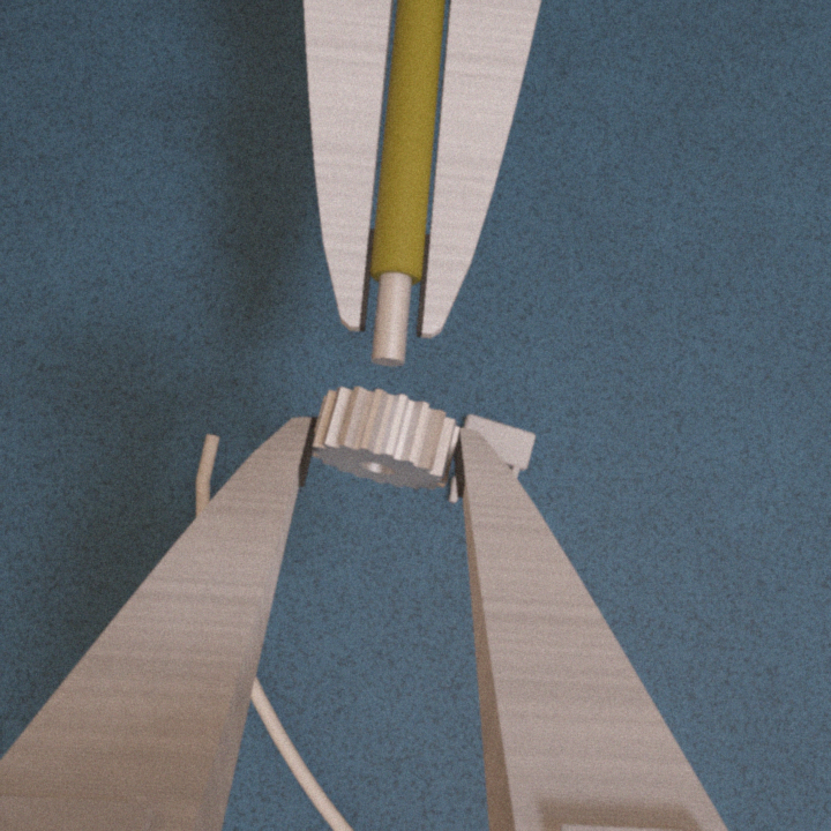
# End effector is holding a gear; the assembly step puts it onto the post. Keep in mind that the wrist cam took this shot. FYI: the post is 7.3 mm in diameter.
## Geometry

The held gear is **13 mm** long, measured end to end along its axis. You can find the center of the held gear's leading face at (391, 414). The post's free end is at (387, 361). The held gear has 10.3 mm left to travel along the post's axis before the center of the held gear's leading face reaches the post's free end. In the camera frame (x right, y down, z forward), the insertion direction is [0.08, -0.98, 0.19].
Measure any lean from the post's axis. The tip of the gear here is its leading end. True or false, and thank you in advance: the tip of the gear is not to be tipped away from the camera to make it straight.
True
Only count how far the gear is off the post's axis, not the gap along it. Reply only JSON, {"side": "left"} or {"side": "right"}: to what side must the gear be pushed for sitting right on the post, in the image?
{"side": "left"}
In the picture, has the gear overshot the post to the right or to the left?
It has overshot to the right.
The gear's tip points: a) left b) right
b
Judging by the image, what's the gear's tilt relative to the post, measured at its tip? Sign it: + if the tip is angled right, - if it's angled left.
9°
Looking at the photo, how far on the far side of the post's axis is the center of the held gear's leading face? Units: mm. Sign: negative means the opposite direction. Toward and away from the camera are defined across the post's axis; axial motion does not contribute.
6.1
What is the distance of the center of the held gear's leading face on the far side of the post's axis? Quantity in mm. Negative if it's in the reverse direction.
6.1
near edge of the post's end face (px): (388, 357)
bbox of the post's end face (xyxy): [371, 357, 404, 366]
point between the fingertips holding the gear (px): (385, 429)
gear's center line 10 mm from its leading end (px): (380, 456)
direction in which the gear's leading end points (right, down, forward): [0.23, -0.93, 0.29]
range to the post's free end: 16.9 cm
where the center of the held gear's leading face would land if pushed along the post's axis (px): (395, 369)
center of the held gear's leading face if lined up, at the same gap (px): (383, 408)
